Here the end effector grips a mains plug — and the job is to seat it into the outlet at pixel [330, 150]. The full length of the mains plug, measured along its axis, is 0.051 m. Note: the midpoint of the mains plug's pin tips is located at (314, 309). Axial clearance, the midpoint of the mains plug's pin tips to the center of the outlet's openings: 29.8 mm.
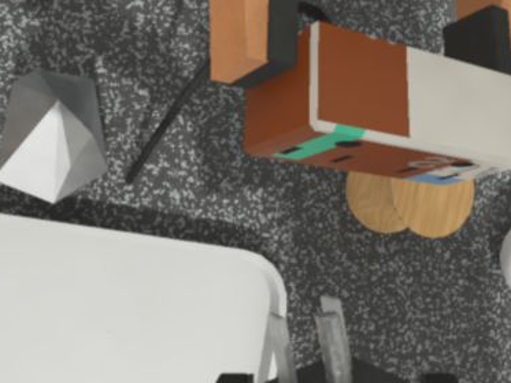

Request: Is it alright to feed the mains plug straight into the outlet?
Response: Not yet. Tilt the mains plug's back end 11° left and 17° closer to the camera, pivoting on its leading end. Turn it 9° clockwise, as seen from its back end. Move the mains plug 0.0031 m right and 0.0135 m closer to the camera. Then push it straight in.
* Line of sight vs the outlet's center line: 76°
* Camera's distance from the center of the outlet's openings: 14.8 cm
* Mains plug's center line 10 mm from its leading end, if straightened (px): (313, 362)
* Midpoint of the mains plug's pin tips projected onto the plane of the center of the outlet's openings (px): (315, 164)
